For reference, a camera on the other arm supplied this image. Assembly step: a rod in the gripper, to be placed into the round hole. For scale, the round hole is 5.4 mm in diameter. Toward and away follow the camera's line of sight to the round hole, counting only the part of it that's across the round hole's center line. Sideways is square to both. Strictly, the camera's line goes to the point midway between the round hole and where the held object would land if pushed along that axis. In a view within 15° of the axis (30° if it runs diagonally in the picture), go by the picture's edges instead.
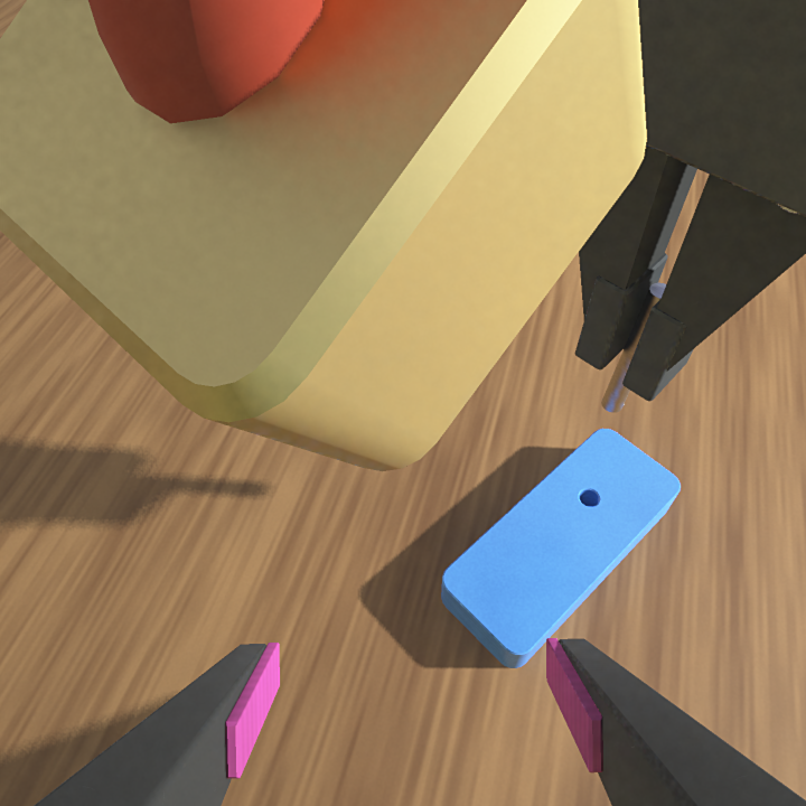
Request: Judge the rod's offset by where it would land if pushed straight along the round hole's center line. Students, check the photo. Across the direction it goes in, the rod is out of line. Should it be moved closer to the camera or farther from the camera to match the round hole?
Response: Closer

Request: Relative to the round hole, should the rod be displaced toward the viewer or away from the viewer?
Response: Toward the viewer

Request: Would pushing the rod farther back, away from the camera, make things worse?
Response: Yes

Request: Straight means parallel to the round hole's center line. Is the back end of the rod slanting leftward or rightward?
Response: It slants rightward.

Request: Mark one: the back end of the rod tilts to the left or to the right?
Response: right

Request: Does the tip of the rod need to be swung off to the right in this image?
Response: Yes.

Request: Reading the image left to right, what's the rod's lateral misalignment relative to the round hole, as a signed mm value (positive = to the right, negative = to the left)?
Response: -3.5 mm

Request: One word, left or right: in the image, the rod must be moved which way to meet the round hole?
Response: right

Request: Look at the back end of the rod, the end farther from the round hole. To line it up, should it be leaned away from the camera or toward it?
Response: Toward it

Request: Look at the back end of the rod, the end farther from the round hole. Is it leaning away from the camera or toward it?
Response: Away
